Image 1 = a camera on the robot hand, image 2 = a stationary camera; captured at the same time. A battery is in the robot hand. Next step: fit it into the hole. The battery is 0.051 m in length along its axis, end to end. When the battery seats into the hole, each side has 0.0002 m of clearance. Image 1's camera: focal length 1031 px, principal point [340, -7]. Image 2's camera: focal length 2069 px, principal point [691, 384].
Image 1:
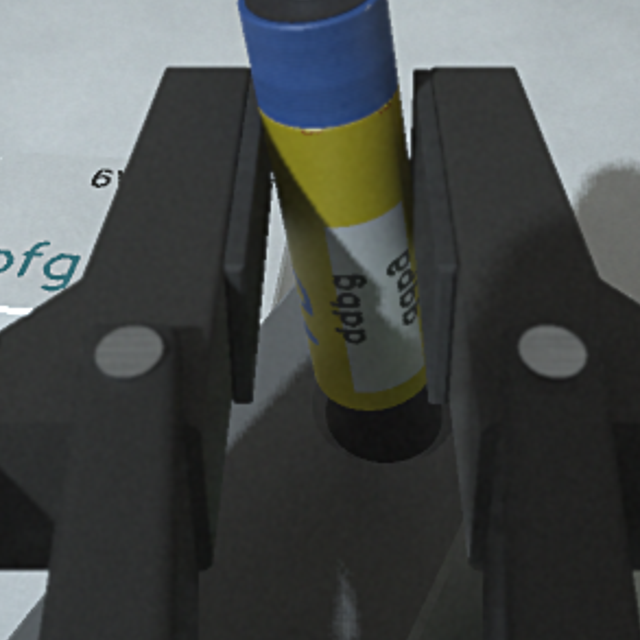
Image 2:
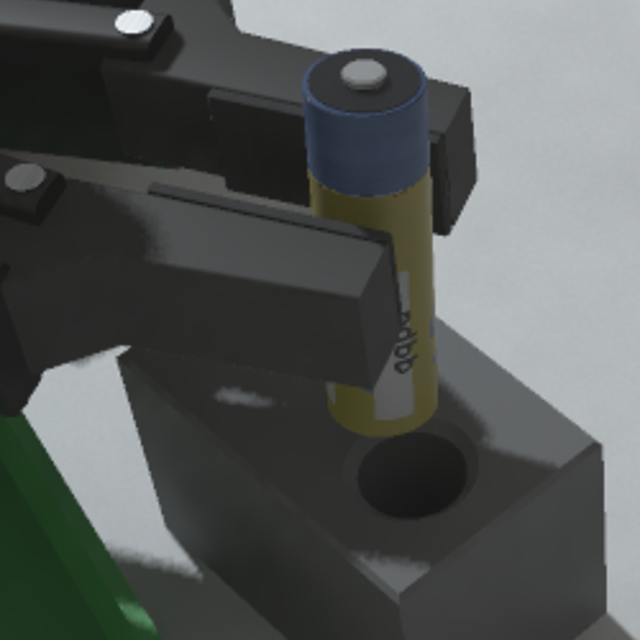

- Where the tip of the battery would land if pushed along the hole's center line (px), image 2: [391, 453]
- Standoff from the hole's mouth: 10.9 mm
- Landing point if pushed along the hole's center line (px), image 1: [373, 426]
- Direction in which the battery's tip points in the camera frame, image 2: [-0.06, 0.74, 0.67]
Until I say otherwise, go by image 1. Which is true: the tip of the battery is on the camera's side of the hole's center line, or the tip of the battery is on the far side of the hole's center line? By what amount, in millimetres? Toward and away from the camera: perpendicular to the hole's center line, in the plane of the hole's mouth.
Camera's side, 3.5 mm
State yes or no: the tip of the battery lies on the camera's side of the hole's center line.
Yes
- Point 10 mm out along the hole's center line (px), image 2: [404, 419]
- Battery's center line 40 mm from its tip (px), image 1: [325, 76]
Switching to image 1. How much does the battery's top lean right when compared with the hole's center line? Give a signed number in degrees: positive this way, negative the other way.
-8
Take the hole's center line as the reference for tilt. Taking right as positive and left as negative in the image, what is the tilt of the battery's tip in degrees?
8°
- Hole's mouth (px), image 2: [411, 467]
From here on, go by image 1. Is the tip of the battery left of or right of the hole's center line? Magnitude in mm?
Left, 1.3 mm
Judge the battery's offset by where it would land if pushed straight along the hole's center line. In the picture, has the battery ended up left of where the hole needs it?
Yes
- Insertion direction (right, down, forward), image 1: [0.00, 0.88, 0.47]
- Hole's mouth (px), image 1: [384, 402]
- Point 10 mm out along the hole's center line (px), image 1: [385, 345]
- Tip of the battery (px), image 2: [383, 401]
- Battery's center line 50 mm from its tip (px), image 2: [364, 79]
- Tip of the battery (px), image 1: [374, 362]
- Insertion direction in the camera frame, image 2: [-0.02, 0.65, 0.76]
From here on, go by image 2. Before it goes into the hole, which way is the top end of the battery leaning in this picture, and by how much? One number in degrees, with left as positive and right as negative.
-4°
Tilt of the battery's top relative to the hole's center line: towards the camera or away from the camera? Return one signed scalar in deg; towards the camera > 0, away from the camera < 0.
-7
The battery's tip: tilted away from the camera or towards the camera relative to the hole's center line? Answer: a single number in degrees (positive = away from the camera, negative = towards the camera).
-7
